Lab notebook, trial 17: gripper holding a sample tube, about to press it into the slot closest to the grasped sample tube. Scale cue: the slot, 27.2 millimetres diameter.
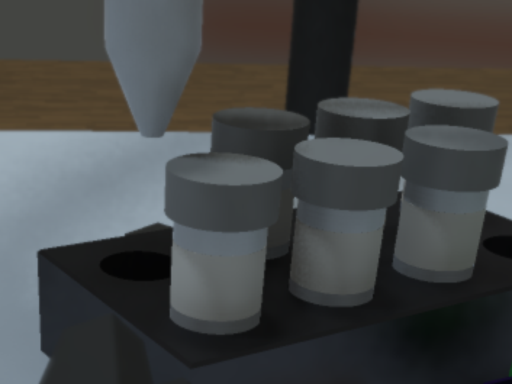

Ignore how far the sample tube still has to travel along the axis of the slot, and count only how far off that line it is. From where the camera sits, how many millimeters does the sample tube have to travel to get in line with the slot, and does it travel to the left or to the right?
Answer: 2.5 mm, to the left

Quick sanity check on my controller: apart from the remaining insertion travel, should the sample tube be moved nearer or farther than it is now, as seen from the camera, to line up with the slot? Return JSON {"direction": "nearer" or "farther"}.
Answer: {"direction": "farther"}

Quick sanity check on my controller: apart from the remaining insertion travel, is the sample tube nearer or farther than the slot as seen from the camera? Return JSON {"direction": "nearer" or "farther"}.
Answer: {"direction": "nearer"}

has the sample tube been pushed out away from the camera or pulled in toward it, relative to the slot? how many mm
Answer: pulled in toward the camera, 15.9 mm
